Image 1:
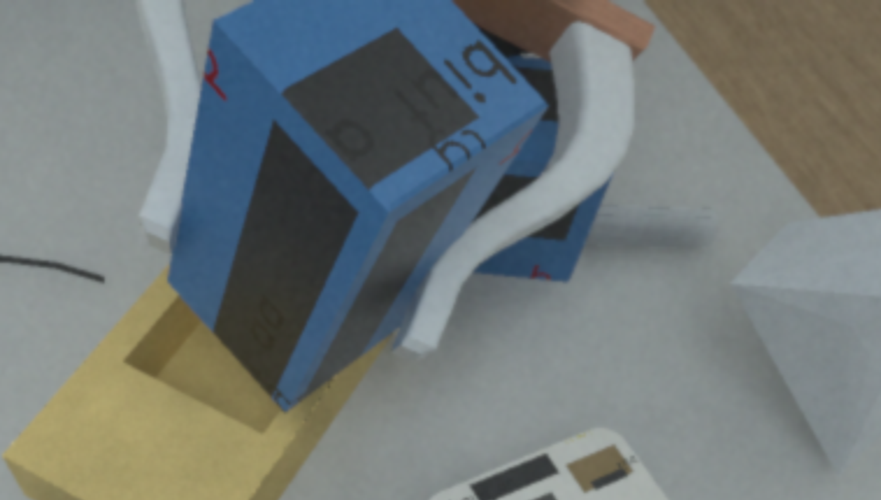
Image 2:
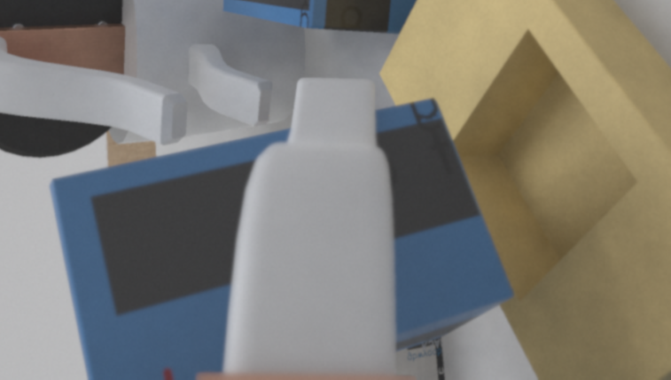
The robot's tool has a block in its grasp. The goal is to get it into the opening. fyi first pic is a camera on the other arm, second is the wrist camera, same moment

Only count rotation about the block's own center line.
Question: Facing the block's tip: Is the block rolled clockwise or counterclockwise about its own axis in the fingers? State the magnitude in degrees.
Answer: Counterclockwise, 28.7 degrees

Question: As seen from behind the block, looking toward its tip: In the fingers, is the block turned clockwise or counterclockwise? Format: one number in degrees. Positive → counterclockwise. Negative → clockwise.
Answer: -28.7

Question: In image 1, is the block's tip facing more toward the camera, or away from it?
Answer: Away

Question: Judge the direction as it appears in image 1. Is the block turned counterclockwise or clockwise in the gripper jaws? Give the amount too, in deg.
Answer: Clockwise, 28.7 degrees
